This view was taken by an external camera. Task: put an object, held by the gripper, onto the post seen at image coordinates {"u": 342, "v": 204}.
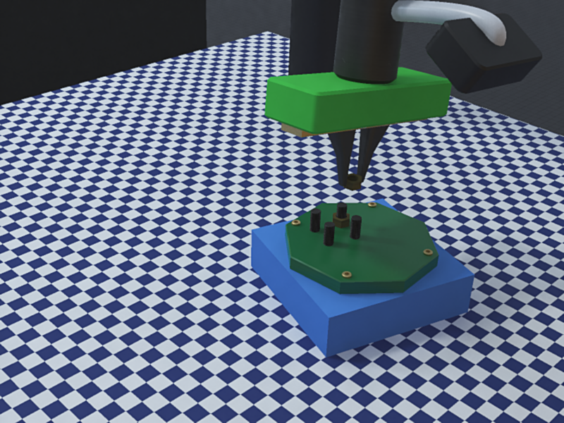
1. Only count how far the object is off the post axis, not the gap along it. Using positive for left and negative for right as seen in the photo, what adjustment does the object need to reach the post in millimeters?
+6.1 mm
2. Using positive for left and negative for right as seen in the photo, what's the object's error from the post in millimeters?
-6.1 mm
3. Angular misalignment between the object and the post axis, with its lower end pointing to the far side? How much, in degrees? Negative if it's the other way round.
4
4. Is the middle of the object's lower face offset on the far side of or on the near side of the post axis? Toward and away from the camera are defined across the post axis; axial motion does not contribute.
near side
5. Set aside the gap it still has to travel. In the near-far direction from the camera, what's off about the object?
It's too near the camera.
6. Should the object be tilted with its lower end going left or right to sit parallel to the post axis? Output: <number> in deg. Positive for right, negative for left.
2
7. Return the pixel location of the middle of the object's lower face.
[351, 185]
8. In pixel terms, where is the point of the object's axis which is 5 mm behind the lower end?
[352, 180]
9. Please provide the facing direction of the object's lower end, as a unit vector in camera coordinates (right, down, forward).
[-0.05, 0.82, 0.57]
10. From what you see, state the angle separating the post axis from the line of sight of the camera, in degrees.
60 deg
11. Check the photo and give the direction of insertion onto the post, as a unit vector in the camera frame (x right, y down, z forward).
[-0.03, 0.86, 0.51]
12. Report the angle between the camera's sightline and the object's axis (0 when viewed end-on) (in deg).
58 deg
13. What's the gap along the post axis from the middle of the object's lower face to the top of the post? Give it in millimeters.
20.1 mm
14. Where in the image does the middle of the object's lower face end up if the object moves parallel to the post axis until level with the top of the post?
[349, 209]
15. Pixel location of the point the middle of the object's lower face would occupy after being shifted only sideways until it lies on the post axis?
[344, 181]
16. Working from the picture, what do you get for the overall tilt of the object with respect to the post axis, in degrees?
4 deg
